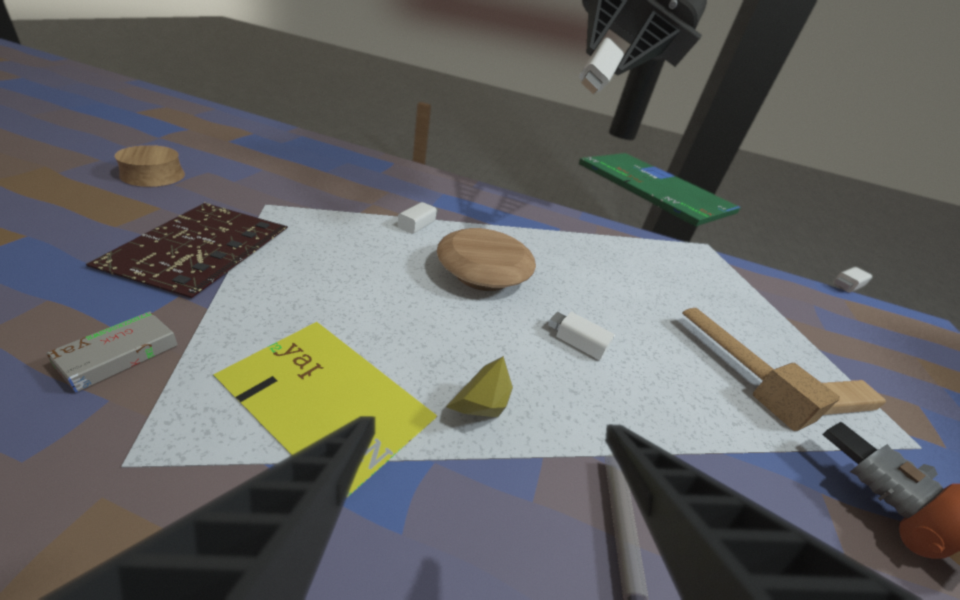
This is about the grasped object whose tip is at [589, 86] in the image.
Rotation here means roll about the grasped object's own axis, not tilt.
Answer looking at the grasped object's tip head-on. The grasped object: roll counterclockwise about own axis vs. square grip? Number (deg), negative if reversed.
-10
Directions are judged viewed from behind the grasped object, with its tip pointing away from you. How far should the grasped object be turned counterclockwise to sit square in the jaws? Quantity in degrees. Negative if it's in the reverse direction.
-10
